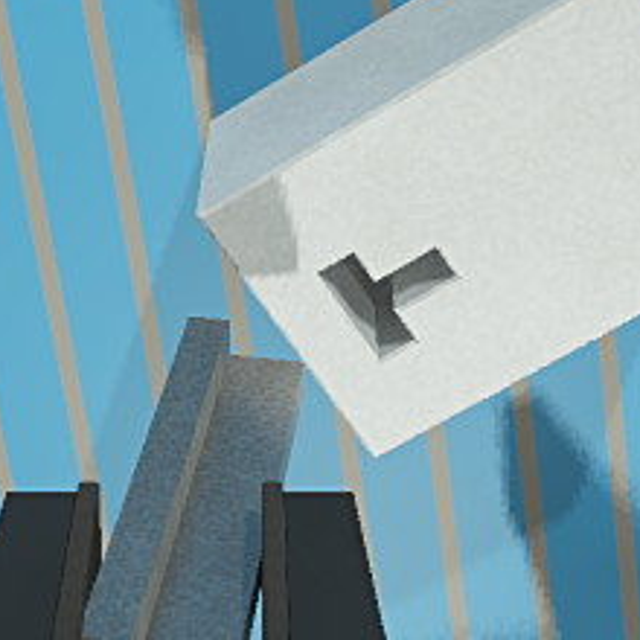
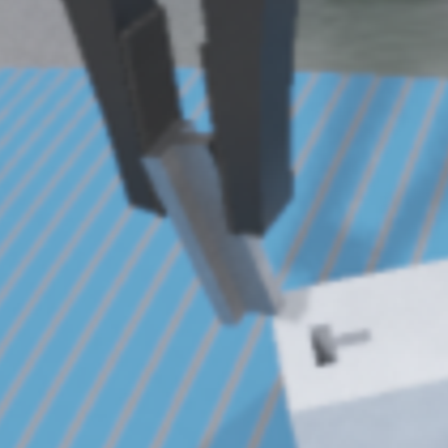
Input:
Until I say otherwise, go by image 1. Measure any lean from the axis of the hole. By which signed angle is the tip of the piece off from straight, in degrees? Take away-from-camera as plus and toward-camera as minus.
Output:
-4.1°

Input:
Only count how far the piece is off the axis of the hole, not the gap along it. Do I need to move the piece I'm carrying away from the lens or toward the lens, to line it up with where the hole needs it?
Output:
I need to move it toward the lens.

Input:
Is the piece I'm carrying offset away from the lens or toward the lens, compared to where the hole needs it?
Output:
It's offset away from the lens.

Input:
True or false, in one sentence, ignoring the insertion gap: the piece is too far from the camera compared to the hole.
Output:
True, it is too far from the camera.

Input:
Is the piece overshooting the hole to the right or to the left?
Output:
left

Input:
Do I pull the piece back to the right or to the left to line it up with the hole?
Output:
right

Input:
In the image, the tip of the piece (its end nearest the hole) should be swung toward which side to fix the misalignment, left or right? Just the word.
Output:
left

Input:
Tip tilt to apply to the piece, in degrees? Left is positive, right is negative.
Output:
+7.5°

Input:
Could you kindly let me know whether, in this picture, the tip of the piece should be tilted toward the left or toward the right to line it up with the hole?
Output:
The tip should be tilted toward the left.

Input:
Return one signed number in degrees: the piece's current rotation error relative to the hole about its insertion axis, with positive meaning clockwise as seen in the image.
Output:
33.6

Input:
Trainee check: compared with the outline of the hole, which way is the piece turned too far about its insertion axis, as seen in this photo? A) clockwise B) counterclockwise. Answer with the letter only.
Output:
A
